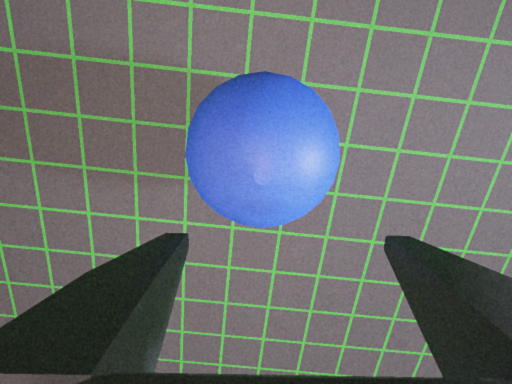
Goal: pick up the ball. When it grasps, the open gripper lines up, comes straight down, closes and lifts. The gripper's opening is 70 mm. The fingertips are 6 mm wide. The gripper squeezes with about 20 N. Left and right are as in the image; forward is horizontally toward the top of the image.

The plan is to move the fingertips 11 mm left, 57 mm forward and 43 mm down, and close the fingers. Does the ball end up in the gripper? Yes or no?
No

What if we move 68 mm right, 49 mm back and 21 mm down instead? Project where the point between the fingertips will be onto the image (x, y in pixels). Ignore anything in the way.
(424, 309)

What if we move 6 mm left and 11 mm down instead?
(267, 225)

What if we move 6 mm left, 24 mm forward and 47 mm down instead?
(268, 143)

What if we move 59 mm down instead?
(277, 183)

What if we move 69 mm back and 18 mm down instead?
(278, 345)

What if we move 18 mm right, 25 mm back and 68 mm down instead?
(306, 218)

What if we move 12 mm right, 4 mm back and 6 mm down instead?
(317, 243)

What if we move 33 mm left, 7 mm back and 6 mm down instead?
(197, 247)
